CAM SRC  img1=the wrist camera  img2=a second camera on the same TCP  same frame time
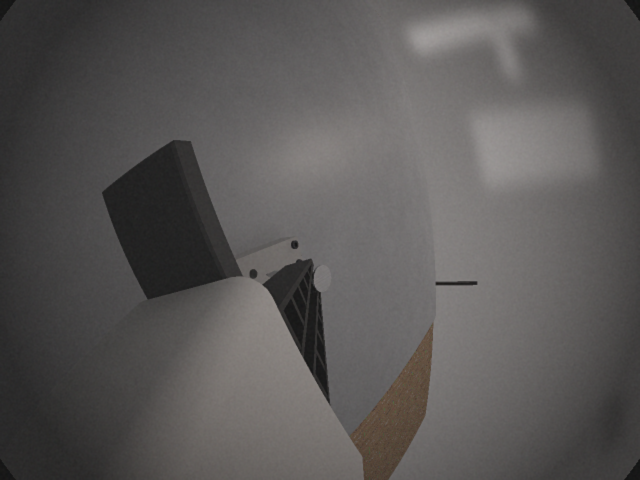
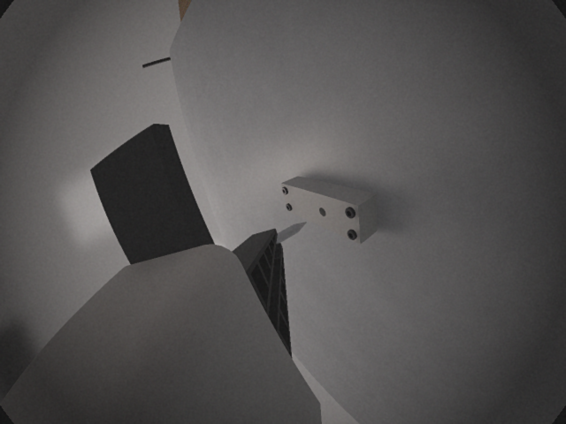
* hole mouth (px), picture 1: (253, 273)
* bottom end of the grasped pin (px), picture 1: (266, 274)
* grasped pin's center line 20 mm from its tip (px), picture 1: (288, 276)
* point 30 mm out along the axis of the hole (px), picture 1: (284, 275)
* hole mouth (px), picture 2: (322, 212)
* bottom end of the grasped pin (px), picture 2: (306, 222)
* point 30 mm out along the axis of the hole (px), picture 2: (286, 232)
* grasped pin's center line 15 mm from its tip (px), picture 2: (287, 233)
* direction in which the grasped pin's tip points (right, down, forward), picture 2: [0.80, -0.42, 0.43]
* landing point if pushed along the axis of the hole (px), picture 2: (323, 212)
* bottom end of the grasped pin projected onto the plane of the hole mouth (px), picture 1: (252, 273)

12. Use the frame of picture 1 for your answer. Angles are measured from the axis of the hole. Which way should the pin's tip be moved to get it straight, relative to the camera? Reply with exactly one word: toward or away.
toward

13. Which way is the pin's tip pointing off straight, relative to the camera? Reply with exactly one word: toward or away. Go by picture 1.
away

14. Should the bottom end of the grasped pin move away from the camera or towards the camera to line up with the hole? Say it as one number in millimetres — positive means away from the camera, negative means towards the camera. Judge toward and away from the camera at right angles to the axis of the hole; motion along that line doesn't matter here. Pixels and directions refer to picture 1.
0.7

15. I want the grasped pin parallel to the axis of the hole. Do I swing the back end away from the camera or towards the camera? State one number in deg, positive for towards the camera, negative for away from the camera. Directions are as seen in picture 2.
-1.4
